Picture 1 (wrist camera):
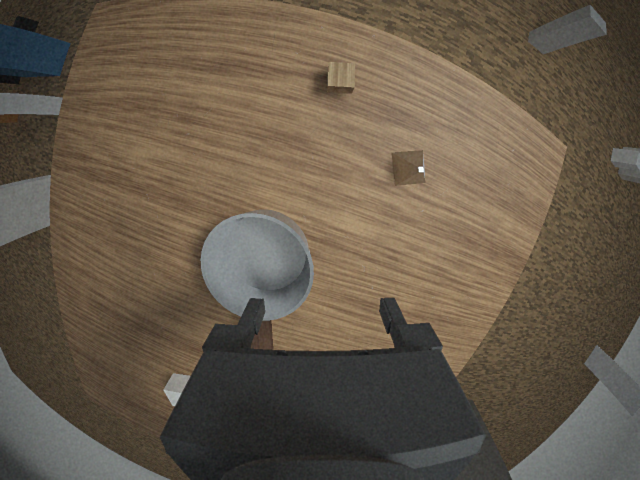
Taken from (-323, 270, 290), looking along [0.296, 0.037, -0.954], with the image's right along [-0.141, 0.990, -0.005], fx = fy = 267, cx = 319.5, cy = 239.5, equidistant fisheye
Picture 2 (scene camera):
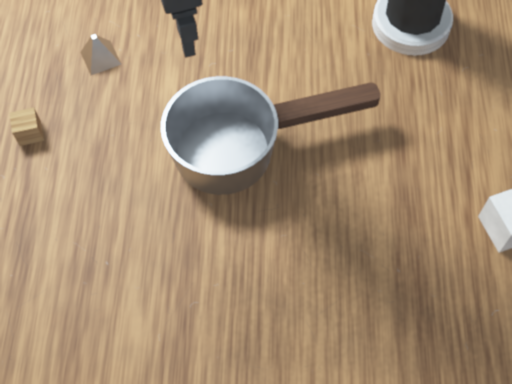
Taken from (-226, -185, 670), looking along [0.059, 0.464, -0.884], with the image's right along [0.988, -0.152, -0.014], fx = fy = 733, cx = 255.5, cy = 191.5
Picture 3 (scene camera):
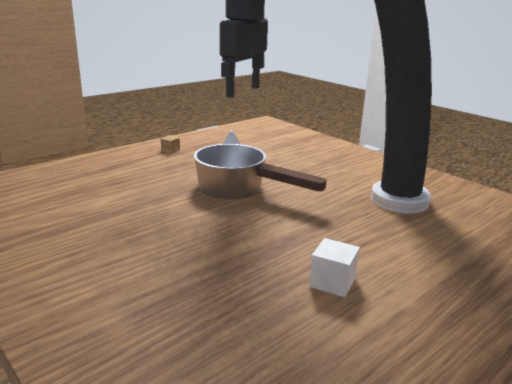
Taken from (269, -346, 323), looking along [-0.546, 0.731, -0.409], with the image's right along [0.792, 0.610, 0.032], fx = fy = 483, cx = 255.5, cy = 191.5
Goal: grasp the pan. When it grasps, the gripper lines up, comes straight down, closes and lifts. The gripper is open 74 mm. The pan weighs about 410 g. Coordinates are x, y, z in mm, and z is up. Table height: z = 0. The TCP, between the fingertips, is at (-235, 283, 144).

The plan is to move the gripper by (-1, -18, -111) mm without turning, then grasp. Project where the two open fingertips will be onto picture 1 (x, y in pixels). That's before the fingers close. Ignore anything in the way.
(268, 244) and (341, 244)

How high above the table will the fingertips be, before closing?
33 mm

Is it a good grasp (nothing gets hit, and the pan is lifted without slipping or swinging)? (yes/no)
no

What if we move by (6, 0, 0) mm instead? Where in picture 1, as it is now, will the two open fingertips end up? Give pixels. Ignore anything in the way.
(264, 312) and (377, 312)

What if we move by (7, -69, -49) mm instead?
(198, 268) and (281, 270)

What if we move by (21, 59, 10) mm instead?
(349, 350) and (451, 342)

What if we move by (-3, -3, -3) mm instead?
(262, 297) and (375, 297)

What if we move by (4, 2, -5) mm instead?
(269, 307) and (380, 306)

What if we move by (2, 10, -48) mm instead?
(288, 278) and (379, 277)

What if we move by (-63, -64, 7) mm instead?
(167, 199) and (289, 193)

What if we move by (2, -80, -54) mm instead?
(188, 259) and (269, 260)
